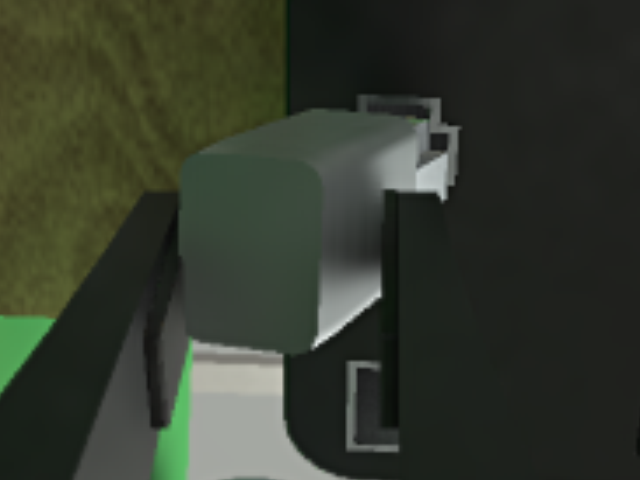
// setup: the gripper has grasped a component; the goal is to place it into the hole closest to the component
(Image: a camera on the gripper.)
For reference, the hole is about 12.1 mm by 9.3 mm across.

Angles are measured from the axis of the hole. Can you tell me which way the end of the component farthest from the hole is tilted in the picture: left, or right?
Left

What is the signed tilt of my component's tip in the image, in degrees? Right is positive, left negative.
16°

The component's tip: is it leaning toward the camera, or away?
away

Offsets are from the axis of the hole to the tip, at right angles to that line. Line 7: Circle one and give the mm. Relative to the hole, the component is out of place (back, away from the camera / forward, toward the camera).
Forward, toward the camera, 2.8 mm

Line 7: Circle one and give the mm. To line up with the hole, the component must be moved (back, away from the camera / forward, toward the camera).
Back, away from the camera, 2.8 mm

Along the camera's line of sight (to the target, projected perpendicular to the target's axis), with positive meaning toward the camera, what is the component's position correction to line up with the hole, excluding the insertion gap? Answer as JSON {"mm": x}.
{"mm": -2.8}
